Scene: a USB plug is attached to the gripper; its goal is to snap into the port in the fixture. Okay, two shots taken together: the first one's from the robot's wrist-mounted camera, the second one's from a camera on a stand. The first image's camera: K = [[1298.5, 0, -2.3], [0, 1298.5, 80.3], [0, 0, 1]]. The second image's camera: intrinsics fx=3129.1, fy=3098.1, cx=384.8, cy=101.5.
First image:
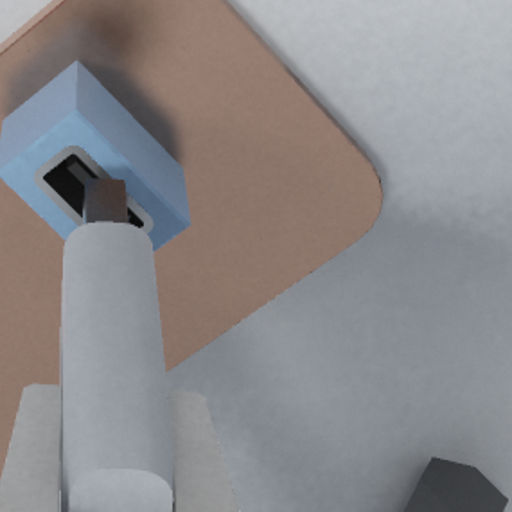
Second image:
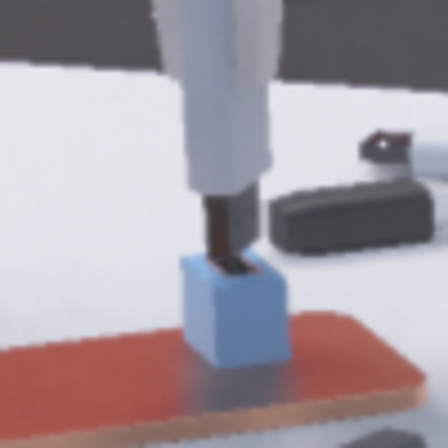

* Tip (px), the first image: (102, 222)
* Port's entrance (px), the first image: (93, 200)
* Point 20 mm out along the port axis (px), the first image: (94, 299)
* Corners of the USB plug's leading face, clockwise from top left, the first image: (84, 177), (125, 178), (119, 265), (80, 264)
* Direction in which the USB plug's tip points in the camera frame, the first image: [0.04, -0.49, 0.87]
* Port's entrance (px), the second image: (232, 265)
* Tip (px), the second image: (234, 249)
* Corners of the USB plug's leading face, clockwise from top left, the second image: (205, 259), (239, 236), (263, 238), (230, 262)
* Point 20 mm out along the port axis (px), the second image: (227, 145)
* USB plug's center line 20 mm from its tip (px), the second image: (227, 132)
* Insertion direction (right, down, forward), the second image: [0.03, 0.98, 0.21]
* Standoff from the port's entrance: 3.0 mm
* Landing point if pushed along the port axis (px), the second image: (235, 267)
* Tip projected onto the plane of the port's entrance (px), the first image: (102, 208)
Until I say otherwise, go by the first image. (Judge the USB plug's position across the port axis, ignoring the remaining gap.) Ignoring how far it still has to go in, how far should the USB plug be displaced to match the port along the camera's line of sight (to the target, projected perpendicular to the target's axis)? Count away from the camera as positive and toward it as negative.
-1.0 mm
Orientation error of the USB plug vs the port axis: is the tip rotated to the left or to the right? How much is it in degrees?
1 degree left
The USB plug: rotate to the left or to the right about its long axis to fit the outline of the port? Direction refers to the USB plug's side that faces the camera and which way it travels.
Left
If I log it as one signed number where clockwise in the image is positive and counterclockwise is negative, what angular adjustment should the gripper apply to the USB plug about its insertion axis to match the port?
-44°
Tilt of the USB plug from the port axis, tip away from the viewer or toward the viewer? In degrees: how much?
5 degrees toward
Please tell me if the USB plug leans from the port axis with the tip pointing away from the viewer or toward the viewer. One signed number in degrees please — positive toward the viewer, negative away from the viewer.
5
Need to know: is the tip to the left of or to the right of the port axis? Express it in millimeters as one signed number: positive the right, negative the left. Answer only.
0.9
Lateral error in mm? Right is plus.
0.9 mm
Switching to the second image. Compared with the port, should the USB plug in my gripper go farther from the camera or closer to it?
It should go farther from the camera.
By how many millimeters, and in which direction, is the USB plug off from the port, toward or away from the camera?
1.3 mm toward the camera
